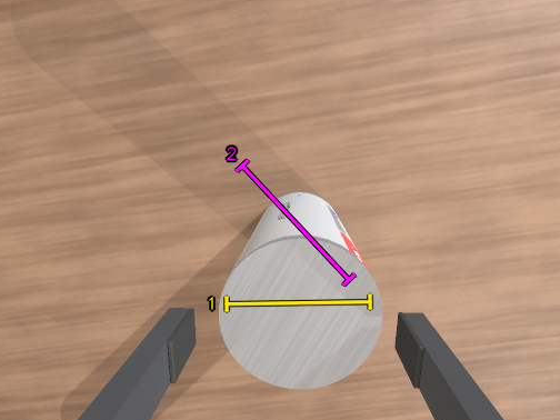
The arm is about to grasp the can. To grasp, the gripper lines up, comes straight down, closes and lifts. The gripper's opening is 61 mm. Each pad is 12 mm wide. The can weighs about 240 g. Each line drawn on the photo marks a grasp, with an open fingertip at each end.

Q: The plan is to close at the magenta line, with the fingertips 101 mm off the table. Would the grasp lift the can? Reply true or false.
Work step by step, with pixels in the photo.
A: Open fingertips: [242, 165] and [349, 279]
Way in: a finger hits the can at [377, 303].
Answer: false
